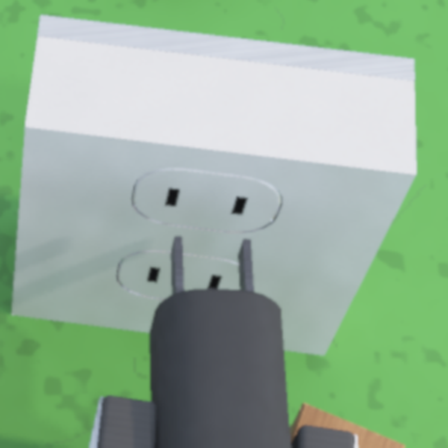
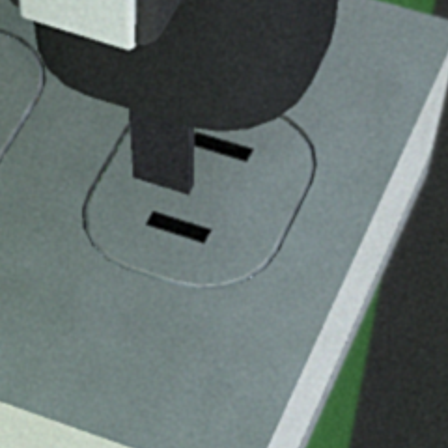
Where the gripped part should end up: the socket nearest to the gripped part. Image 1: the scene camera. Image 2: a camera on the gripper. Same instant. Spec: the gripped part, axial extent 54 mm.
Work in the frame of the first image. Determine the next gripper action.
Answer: Swing the gripped part's rear end 5° to the left, pivoting on its tip. Shift the gripped part 0.0013 m to the left and 0.0014 m nearer to the camera. Then push it straight in.
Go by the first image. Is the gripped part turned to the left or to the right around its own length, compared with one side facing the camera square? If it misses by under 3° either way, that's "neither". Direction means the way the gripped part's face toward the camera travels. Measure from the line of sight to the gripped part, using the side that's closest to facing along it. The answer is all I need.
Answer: Right
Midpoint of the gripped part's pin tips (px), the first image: x=210, y=244
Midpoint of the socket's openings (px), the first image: x=205, y=201
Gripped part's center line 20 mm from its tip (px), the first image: x=214, y=343
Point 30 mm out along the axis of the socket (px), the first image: x=196, y=347
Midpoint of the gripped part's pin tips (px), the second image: x=186, y=137
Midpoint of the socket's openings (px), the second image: x=200, y=186
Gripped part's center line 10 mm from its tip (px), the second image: x=185, y=70
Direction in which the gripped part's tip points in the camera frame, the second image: [0.06, 0.39, 0.92]
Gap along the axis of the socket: 0.0082 m
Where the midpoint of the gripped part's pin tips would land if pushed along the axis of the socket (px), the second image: x=184, y=192
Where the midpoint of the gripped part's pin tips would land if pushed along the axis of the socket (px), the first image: x=212, y=205
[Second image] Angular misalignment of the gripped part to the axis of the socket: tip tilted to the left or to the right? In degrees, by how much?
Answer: 2° right
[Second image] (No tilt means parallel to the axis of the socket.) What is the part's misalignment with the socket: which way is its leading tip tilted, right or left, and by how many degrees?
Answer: Right, 2 degrees
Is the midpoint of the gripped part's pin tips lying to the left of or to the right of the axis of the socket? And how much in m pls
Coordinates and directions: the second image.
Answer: 0.0017 m left
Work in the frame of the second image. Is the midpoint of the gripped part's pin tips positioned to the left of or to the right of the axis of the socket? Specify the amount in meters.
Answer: 0.0017 m left
